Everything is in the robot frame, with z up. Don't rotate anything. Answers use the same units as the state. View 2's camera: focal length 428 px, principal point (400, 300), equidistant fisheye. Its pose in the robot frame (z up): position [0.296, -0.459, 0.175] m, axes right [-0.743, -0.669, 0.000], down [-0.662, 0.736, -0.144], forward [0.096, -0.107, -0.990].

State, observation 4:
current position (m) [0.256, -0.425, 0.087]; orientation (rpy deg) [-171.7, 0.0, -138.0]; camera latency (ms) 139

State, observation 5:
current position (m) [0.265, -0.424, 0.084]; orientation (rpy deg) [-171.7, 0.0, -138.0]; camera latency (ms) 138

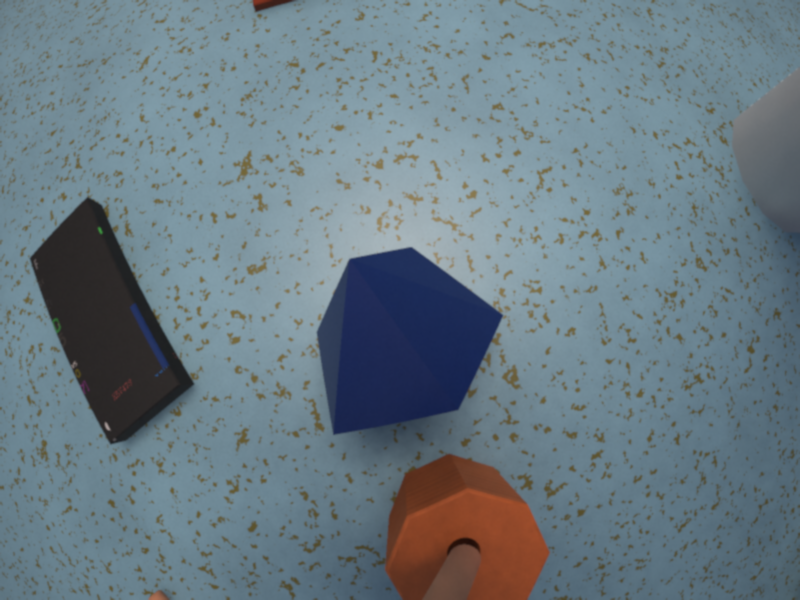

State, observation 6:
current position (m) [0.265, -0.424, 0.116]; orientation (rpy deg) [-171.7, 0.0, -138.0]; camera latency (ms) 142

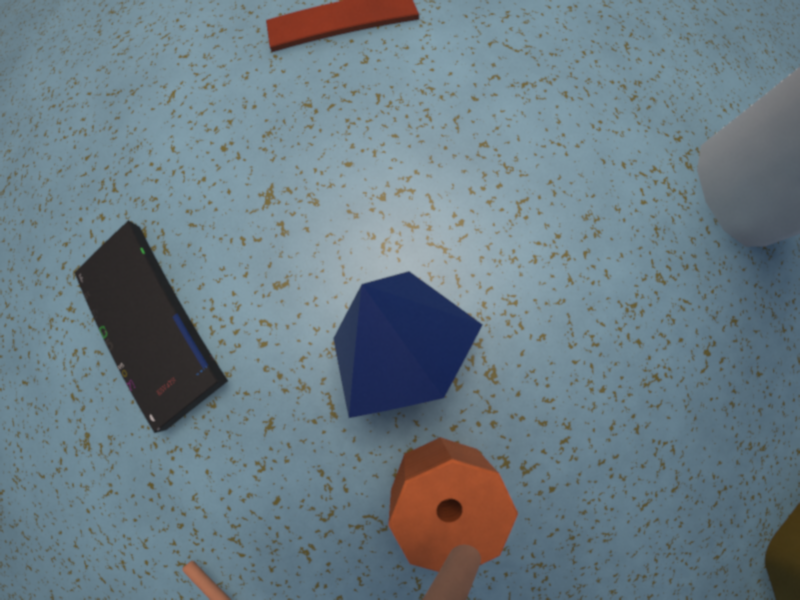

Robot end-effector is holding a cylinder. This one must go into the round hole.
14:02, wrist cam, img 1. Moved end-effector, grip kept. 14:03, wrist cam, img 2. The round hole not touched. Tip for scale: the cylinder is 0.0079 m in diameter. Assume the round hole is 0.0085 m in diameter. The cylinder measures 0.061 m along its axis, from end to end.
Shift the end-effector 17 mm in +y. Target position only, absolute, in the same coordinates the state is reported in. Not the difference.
[0.265, -0.407, 0.116]
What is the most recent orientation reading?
[-171.7, 0.0, -138.0]
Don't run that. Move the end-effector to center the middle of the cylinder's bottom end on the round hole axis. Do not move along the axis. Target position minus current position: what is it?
[0.000, 0.000, 0.000]
